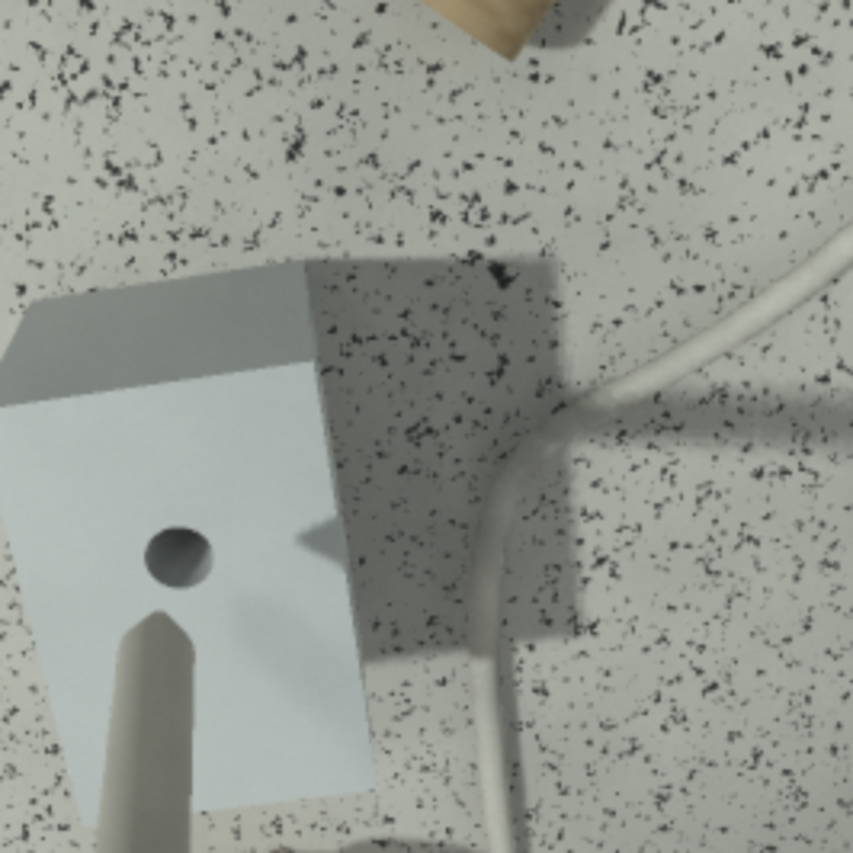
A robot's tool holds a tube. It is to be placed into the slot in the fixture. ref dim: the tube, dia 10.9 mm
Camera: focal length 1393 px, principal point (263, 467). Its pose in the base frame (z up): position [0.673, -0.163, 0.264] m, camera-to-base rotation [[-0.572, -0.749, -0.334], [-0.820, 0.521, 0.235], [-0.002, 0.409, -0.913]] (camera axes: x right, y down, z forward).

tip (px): (158, 618)
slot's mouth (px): (179, 558)
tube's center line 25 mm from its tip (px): (151, 716)
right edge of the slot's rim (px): (213, 562)
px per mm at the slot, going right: 6.0
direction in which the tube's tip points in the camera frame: [-0.03, -0.42, 0.91]
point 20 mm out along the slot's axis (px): (171, 619)
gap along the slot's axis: 27 mm
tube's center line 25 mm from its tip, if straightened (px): (145, 714)
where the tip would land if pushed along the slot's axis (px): (170, 536)
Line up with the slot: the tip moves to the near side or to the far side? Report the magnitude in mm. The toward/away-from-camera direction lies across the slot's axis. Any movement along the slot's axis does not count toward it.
far side, 4 mm
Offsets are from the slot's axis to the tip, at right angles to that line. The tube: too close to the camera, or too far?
Too close
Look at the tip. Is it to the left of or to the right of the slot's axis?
left
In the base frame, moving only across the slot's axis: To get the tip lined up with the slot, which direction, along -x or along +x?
-x
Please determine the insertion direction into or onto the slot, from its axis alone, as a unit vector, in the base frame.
[0.00, 0.00, -1.00]
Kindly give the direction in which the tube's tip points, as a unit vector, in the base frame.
[0.03, 0.02, -1.00]
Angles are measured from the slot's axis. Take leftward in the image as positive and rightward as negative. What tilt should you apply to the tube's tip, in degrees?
-2.0°
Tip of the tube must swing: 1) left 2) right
2
